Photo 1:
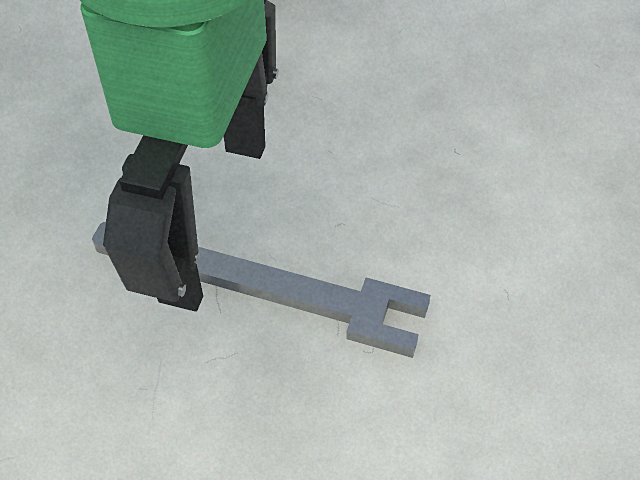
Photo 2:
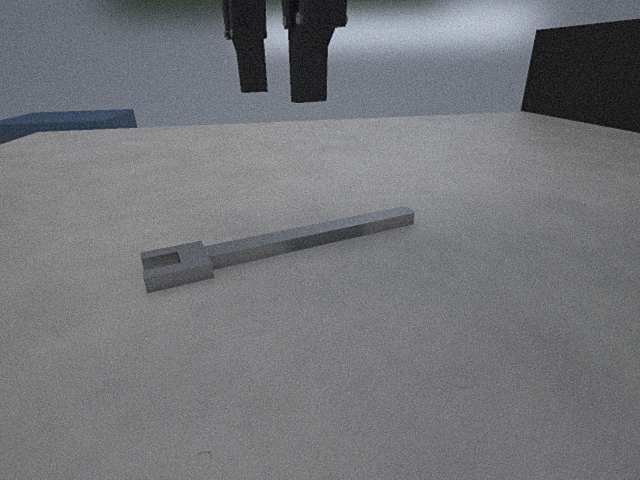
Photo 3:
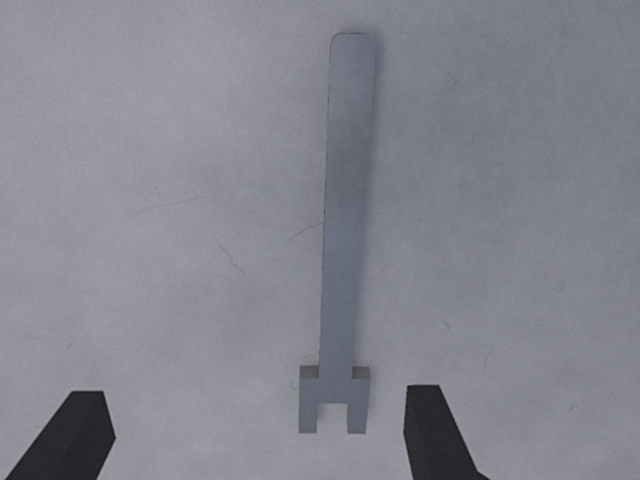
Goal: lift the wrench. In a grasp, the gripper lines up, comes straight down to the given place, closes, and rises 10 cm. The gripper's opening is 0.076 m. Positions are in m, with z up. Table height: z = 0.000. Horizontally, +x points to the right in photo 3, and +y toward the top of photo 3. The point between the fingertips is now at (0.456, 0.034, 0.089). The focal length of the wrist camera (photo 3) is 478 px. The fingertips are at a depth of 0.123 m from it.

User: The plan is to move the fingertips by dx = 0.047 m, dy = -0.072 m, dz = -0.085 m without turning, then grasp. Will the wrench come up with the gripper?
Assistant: No.

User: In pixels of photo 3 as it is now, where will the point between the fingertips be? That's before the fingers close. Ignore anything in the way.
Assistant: (383, 390)

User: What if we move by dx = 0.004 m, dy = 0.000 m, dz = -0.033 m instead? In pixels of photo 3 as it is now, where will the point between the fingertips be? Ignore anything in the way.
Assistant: (281, 335)

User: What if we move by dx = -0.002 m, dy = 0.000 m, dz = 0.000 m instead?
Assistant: (251, 413)
